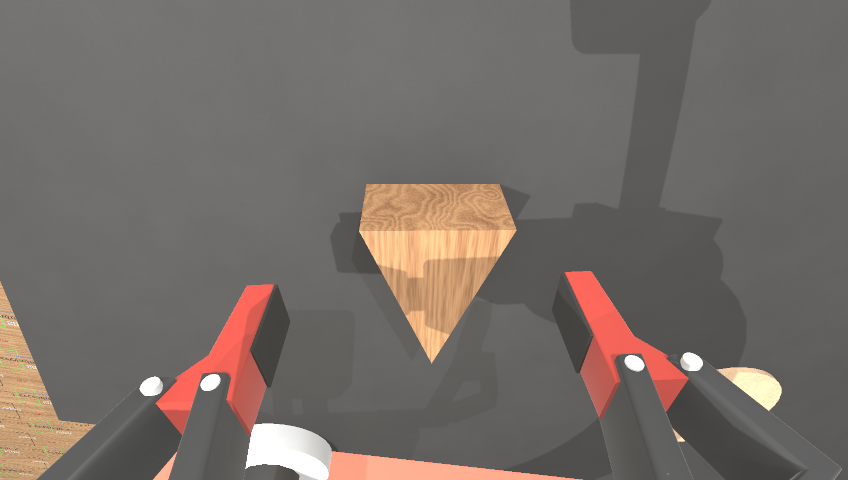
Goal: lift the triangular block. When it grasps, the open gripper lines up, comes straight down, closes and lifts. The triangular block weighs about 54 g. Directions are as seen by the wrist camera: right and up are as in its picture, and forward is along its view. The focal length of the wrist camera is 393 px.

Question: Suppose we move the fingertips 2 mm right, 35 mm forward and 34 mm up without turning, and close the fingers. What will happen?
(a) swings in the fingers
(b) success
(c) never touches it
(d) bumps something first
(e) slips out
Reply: b
